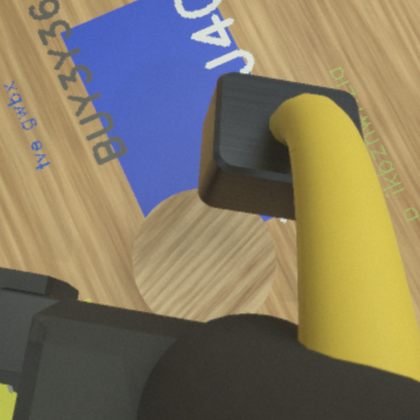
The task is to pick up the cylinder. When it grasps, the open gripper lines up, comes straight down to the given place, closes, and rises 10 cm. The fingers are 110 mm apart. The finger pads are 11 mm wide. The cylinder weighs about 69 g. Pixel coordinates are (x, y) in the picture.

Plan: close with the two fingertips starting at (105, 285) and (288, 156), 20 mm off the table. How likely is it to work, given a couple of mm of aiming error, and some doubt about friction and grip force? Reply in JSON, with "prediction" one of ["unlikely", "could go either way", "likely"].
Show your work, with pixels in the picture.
Way in: clear.
The fingers overlap it by 16 mm from their tips.
Width at the pads: 60 mm
Once gripped, the pads press on it about 15° from head-on.
Weight: about 69 g
Center of mass: (198, 259), 16 mm horizontally from the middle of where it's gripped
The pads can hold that.
Answer: {"prediction": "likely"}
